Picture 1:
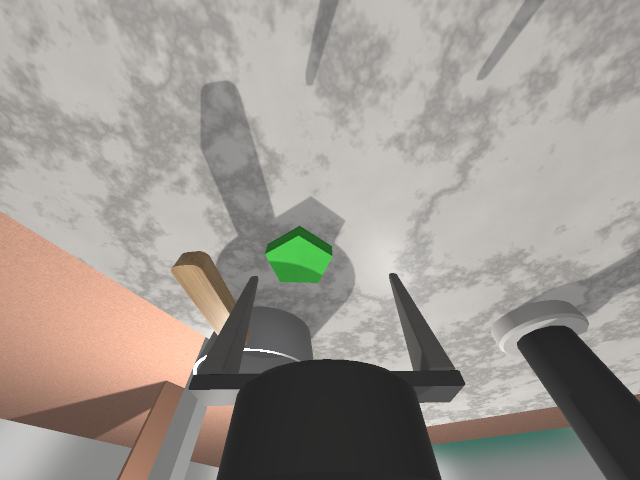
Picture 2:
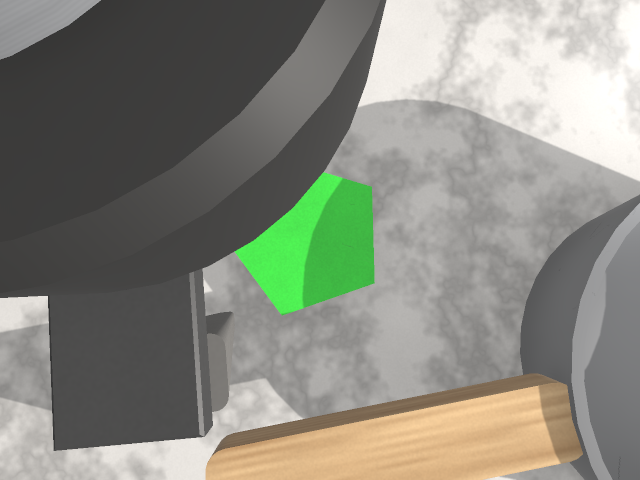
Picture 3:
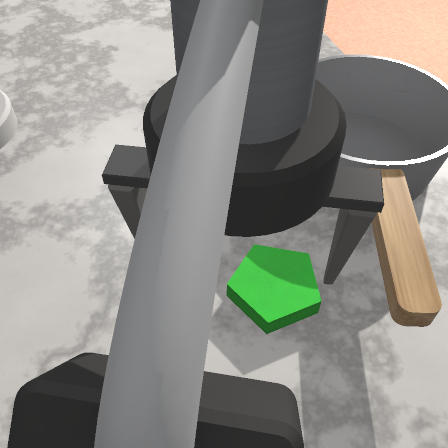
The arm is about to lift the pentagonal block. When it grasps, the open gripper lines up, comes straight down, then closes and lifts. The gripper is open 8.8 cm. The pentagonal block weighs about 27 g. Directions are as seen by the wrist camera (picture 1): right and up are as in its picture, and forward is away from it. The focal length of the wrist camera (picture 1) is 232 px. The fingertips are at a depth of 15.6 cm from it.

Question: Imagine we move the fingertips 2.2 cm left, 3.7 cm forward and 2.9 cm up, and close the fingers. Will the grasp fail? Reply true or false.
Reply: true
